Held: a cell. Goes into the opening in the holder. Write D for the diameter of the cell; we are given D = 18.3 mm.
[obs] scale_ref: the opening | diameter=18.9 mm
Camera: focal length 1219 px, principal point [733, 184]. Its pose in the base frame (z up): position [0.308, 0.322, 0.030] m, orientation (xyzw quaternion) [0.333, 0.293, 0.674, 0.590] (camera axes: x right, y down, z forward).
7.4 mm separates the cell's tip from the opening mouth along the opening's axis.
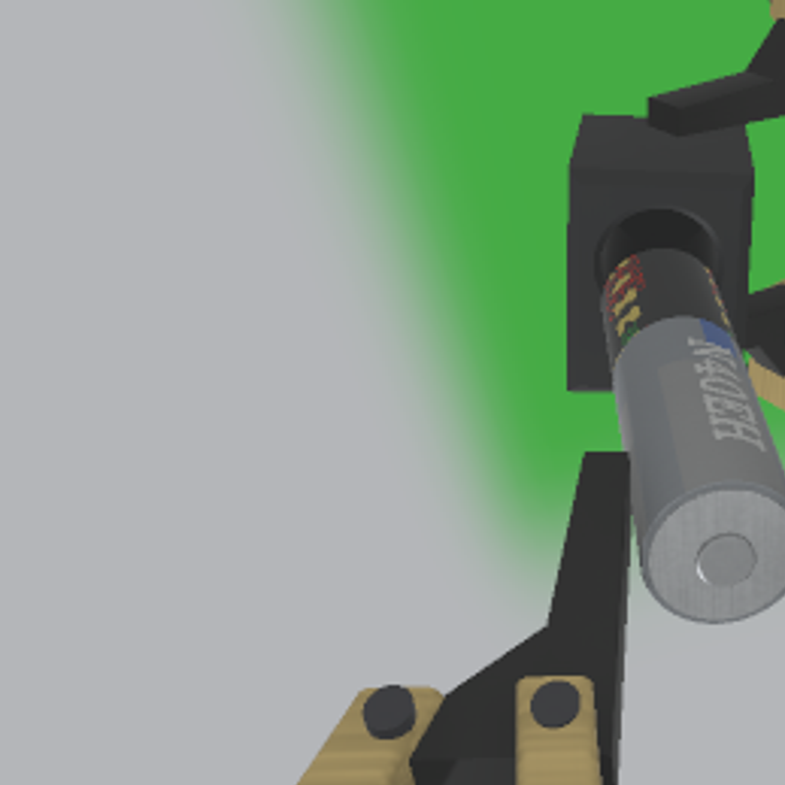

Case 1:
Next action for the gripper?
Tilt the cell's rear end 7° to the left, pivoting on its leading end. Shift the cell 2.9 mm nearer to the camera. Then guide it straight in.
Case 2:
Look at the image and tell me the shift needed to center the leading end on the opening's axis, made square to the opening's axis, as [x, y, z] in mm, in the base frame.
[0.9, 0.2, -2.8]
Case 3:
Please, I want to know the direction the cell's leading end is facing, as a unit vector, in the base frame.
[0.95, -0.12, 0.28]
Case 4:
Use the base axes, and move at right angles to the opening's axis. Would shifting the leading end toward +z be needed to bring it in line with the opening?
no
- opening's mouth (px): [659, 265]
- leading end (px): [659, 301]
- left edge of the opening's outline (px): [601, 264]
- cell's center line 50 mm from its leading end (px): [705, 478]
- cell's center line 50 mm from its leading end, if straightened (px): [654, 476]
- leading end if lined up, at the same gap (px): [658, 283]
